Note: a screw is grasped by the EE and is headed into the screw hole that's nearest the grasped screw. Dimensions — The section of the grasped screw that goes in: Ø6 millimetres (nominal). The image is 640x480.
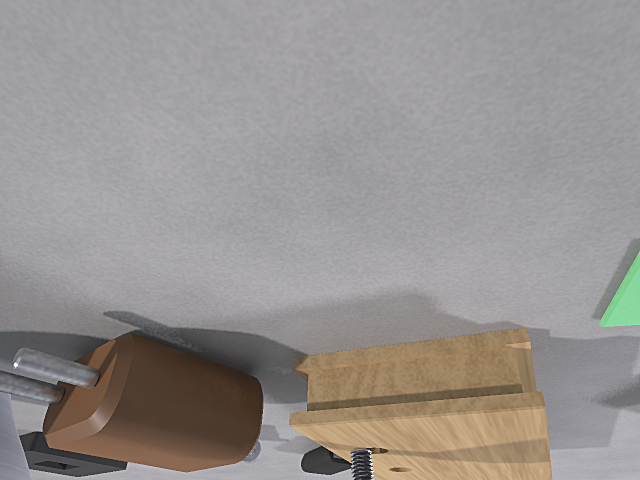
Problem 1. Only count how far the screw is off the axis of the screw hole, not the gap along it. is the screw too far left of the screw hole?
yes
